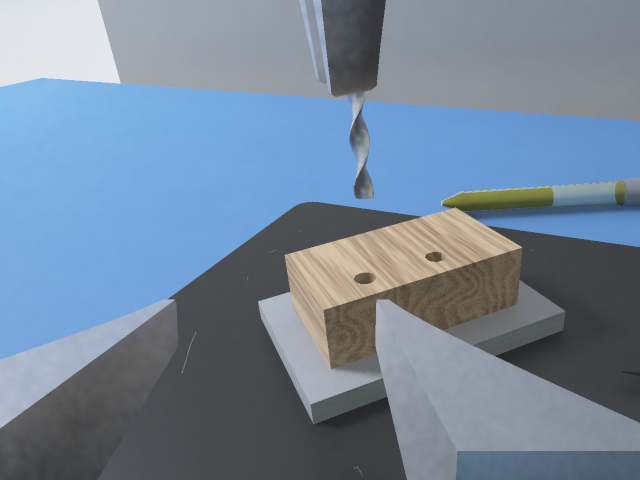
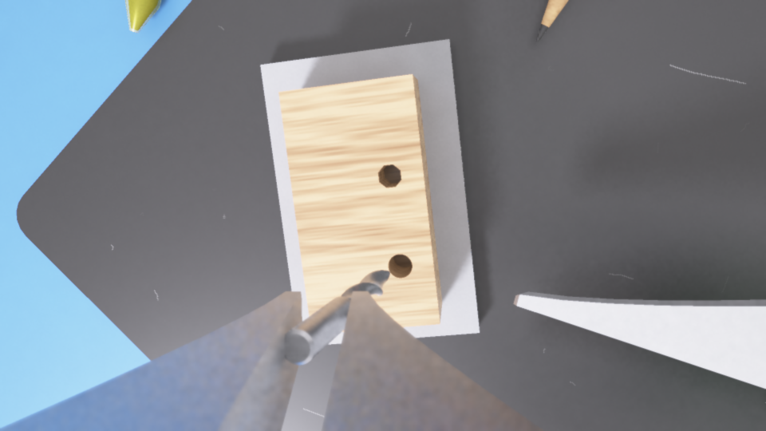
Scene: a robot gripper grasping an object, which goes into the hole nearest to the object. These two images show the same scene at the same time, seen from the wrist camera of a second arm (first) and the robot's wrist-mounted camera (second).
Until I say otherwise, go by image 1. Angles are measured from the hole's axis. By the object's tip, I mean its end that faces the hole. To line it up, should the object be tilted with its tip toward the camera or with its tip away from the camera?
Tilt it 7° with its tip away from the camera.
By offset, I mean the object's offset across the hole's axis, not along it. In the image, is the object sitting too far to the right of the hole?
Yes
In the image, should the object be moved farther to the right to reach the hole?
No
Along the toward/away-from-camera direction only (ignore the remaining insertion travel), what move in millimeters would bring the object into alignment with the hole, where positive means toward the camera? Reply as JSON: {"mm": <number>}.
{"mm": 3.1}
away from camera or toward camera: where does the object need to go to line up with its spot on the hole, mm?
toward camera, 3.1 mm
